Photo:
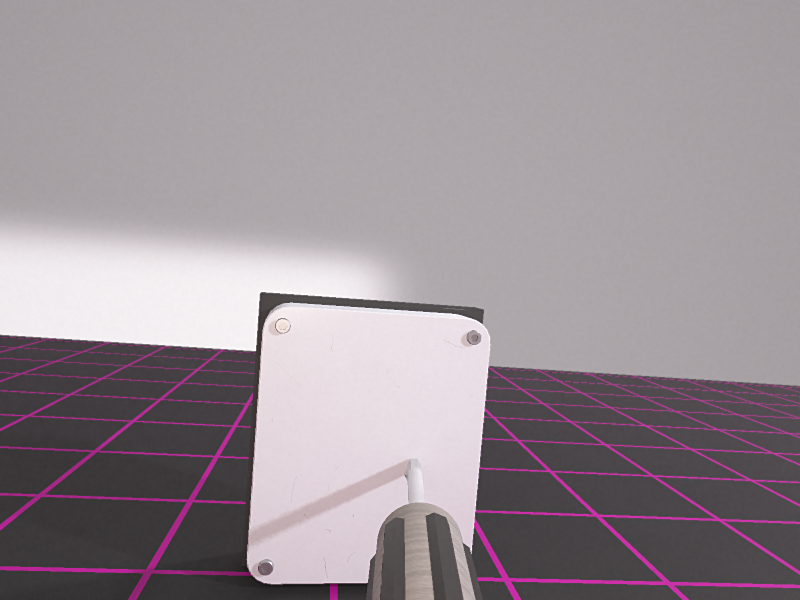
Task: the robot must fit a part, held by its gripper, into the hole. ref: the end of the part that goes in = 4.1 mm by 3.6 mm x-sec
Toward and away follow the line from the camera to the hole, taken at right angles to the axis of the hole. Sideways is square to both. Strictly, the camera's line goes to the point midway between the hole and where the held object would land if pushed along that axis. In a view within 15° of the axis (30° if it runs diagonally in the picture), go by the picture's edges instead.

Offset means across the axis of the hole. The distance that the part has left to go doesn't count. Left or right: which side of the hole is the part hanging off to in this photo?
right
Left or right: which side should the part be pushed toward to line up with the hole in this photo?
left
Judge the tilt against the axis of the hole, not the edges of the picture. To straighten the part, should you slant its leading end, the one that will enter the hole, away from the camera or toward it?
toward
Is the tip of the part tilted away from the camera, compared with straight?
Yes
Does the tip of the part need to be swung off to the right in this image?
No.
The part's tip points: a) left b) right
b
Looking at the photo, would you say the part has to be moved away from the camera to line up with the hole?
Yes
